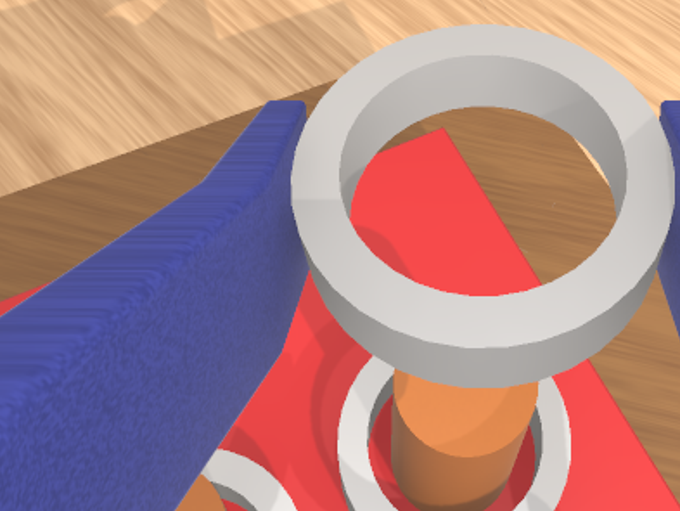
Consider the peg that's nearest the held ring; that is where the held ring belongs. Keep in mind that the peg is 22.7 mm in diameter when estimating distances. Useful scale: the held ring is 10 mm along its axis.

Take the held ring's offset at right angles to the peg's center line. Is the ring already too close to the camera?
No
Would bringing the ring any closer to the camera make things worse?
No
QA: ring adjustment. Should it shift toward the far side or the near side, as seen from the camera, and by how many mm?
Near side, 2 mm
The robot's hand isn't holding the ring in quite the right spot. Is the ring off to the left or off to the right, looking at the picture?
It's off to the left.
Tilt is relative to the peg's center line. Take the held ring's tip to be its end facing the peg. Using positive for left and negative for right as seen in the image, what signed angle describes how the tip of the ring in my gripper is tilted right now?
-5°
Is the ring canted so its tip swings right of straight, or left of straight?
Right
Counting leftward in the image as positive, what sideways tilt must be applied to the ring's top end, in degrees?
-5°
